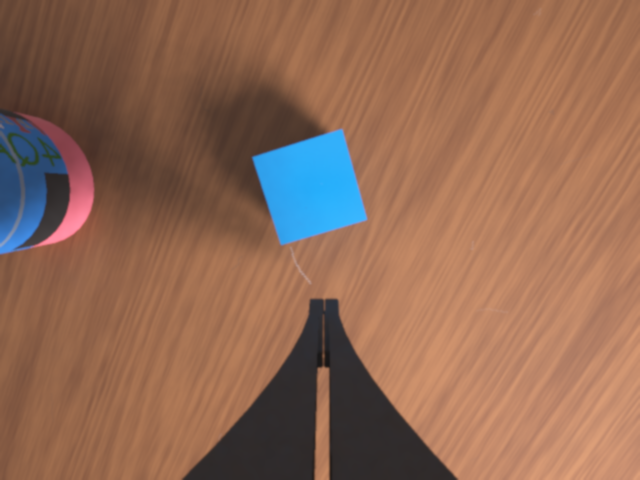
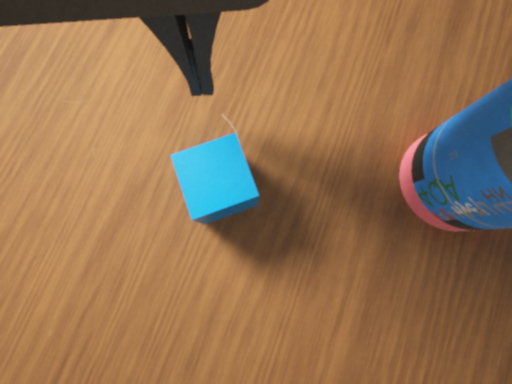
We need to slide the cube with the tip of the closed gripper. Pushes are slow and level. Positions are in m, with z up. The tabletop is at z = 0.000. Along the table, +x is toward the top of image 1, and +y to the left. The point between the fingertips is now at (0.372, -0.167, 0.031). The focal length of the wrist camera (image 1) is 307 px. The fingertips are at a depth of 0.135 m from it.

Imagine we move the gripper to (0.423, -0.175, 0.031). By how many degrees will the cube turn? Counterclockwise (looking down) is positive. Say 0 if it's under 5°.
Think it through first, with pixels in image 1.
The push goes from (324, 305) to (344, 188).
In image 1, it goes mostly up.
The center of mass is at (312, 188).
The push's line passes right of the center of mass.
Pushing up, right of the center of mass, turns it counterclockwise.
Answer: 29

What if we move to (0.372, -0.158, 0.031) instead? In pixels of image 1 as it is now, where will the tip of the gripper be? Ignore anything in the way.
(303, 305)
